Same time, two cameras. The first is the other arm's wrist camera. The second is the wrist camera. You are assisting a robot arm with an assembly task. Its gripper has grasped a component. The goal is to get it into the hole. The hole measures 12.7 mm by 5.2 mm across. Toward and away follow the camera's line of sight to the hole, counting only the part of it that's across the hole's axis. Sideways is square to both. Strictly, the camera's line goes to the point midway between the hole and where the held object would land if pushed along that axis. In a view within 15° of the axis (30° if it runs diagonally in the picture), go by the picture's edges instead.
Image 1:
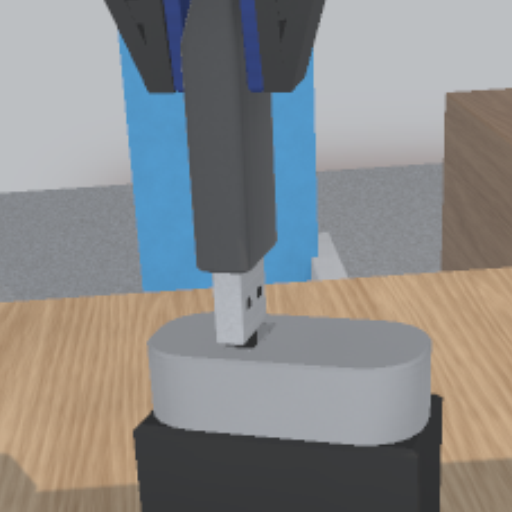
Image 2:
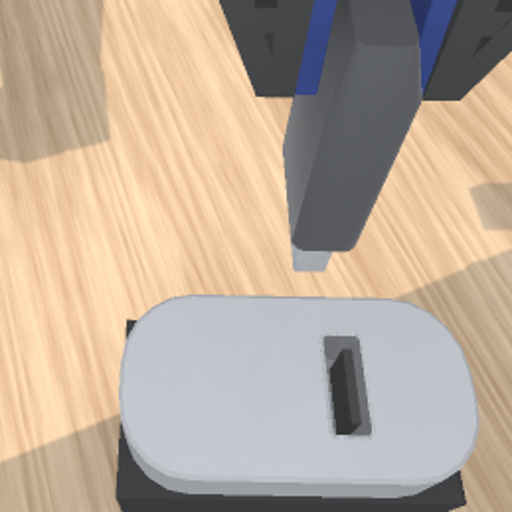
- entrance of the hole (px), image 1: (249, 335)
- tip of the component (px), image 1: (242, 330)
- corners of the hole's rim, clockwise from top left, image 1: (246, 322), (274, 323), (252, 349), (223, 347)
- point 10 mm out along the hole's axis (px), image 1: (246, 280)
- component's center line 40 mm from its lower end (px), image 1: (227, 64)
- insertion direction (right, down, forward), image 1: [0.06, 0.89, 0.45]
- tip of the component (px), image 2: (304, 232)
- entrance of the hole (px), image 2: (346, 383)
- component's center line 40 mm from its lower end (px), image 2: (358, 64)
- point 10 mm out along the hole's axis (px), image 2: (361, 363)
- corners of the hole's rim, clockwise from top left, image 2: (322, 335), (358, 336), (372, 435), (333, 435)
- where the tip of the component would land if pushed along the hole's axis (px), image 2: (297, 254)
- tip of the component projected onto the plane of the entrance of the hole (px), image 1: (244, 377)

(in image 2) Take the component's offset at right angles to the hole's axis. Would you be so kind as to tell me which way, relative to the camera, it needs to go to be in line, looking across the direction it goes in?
Toward the camera

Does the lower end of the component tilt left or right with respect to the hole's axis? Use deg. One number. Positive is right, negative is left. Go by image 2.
1
